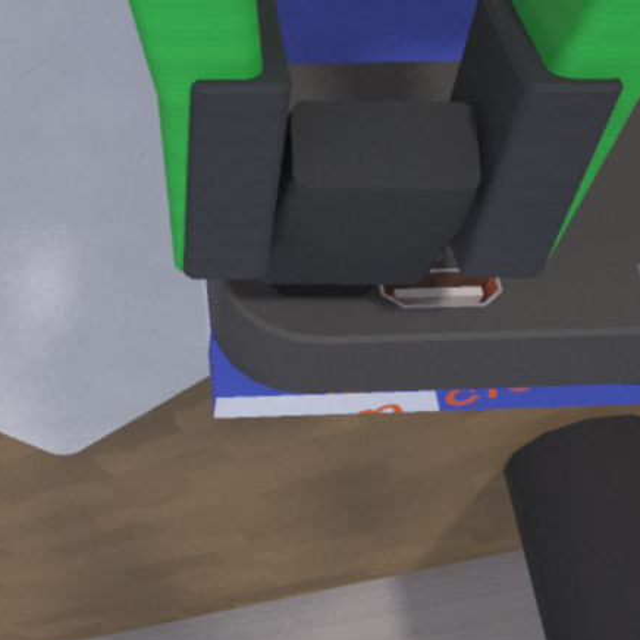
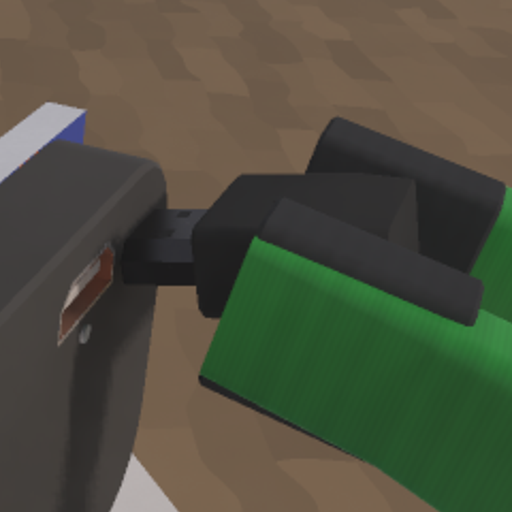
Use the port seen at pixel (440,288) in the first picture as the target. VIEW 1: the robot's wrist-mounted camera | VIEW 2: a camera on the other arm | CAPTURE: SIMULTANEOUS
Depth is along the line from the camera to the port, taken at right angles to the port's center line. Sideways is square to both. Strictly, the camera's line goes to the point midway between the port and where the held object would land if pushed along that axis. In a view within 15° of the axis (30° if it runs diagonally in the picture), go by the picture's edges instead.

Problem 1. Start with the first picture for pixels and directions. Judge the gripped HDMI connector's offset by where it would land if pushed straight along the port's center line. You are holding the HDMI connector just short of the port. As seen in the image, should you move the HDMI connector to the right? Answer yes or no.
Yes

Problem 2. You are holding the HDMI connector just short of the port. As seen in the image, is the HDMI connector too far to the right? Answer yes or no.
No

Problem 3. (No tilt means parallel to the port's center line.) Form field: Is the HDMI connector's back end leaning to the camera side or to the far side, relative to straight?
The back end leans 13.0° to the camera side.

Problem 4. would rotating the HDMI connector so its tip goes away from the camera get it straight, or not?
no

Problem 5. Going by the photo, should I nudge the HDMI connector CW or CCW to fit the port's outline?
Nudge it 2.1° CCW.

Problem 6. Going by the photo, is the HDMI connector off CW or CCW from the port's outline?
It's off 2.1° CW.

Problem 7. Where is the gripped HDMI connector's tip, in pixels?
(321, 280)

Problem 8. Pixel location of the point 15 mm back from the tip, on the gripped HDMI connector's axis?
(350, 218)

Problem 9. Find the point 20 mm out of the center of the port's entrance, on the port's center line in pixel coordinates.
(498, 164)

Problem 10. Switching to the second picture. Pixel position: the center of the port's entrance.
(88, 287)

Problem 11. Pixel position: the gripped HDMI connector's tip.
(141, 242)

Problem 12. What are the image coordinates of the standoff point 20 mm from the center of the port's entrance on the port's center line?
(281, 339)

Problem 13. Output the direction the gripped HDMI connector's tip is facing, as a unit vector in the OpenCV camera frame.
[-0.90, 0.00, 0.44]

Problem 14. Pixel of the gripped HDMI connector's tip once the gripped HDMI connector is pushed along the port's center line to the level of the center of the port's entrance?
(135, 240)

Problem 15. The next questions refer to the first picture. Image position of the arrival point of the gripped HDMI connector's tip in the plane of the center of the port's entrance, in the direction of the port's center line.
(320, 284)
